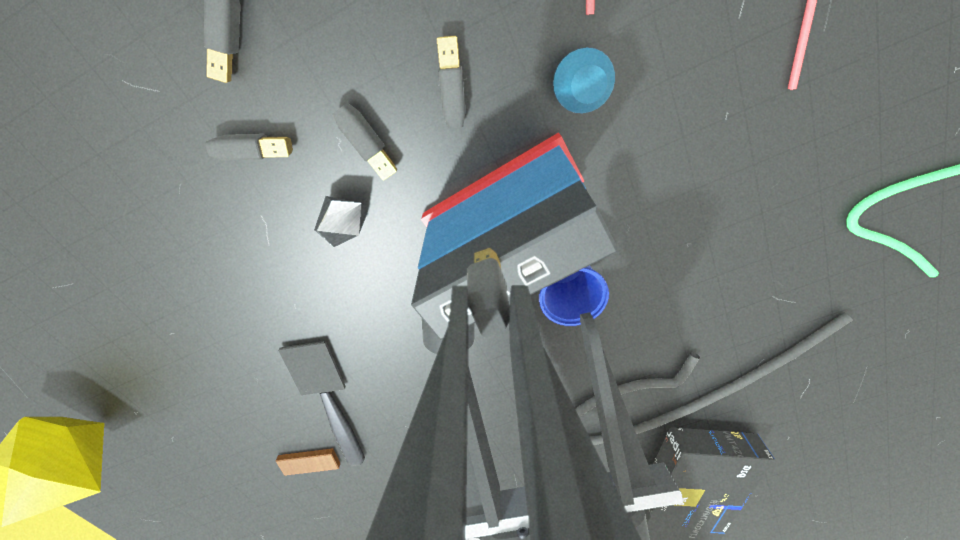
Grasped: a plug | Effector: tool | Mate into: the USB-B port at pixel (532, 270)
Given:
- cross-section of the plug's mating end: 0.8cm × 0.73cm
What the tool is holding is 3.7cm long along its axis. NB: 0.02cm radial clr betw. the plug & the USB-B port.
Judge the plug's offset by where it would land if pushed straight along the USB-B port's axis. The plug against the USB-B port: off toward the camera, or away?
toward the camera
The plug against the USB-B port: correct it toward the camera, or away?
away
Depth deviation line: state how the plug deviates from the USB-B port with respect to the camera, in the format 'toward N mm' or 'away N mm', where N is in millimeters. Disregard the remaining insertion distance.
toward 7.0 mm
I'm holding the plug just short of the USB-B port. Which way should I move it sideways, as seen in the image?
Right.
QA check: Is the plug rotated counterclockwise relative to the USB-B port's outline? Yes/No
No
